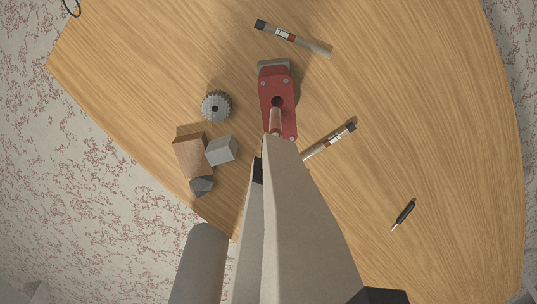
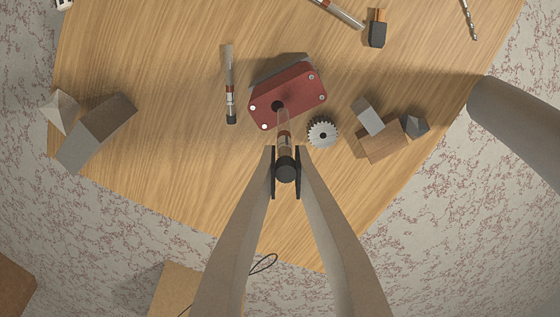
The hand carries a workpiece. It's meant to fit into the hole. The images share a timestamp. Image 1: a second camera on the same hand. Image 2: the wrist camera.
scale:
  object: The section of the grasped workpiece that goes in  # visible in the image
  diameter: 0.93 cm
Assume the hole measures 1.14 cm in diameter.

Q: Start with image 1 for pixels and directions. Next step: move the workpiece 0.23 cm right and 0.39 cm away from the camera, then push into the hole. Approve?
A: Not yet. That move goes the wrong way. Move the workpiece 0.23 cm right and 0.39 cm towards the camera. Then slide it straight in.
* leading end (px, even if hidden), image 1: (275, 111)
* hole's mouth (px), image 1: (277, 101)
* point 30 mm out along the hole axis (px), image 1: (278, 113)
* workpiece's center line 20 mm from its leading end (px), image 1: (275, 120)
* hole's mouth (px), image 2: (277, 106)
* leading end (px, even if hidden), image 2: (282, 112)
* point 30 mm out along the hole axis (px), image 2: (277, 119)
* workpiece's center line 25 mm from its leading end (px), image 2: (283, 124)
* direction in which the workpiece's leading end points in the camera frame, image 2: [-0.01, -0.50, 0.87]
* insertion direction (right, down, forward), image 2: [0.00, -0.49, 0.87]

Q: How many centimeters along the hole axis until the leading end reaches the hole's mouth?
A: Can't tell exactly at this size: about 0.00 to 1.80 cm. A closer look would settle it.
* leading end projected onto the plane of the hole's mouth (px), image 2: (282, 106)
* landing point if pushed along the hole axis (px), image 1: (275, 106)

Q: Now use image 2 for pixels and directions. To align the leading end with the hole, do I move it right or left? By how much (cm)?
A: 0.45 cm left
